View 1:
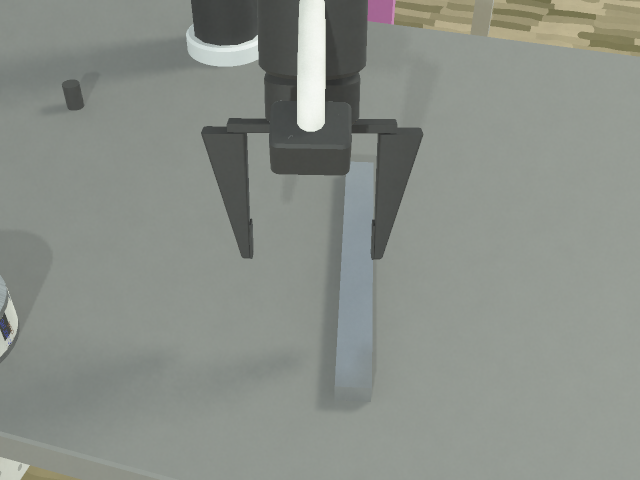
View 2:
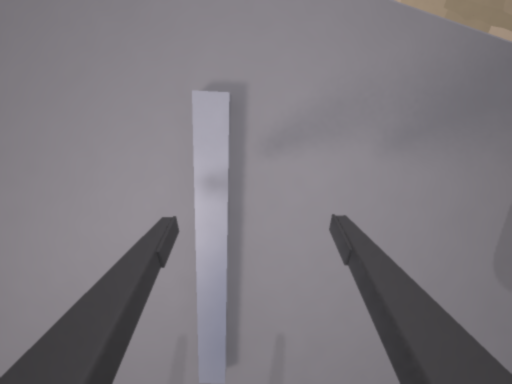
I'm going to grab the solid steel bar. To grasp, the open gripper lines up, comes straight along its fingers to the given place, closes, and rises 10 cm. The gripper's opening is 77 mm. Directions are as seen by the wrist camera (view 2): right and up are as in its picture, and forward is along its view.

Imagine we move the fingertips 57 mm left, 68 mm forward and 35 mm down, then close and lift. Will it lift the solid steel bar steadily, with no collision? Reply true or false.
true

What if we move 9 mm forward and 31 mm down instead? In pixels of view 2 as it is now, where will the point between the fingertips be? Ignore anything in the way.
(254, 278)

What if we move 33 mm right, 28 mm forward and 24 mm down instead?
(307, 254)

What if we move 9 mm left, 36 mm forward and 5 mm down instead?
(240, 223)
